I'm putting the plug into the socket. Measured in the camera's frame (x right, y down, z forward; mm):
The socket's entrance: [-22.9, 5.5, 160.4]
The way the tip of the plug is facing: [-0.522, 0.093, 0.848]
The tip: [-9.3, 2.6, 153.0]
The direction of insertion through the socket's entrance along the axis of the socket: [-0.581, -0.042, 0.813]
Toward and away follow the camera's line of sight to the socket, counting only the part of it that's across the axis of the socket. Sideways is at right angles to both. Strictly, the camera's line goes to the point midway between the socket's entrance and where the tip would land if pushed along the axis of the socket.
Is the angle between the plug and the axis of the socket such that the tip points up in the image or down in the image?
down
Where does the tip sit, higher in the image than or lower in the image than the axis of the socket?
higher
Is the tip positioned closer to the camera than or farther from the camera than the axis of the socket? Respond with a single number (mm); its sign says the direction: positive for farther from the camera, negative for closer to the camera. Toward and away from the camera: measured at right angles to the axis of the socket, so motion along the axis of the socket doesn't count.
+6.3
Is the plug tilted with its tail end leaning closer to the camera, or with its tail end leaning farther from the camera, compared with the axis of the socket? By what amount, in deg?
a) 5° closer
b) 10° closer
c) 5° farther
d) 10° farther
a
